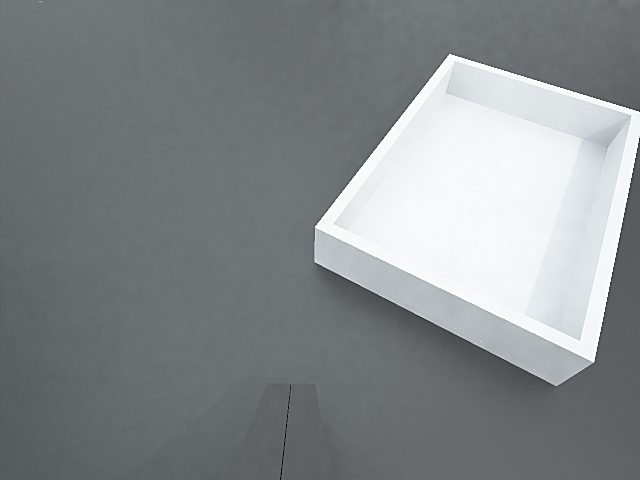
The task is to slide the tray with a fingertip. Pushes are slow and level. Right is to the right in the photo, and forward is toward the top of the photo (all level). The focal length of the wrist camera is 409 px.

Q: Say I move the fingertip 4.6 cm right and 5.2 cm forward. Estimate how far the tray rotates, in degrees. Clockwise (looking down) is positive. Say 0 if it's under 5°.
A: 0
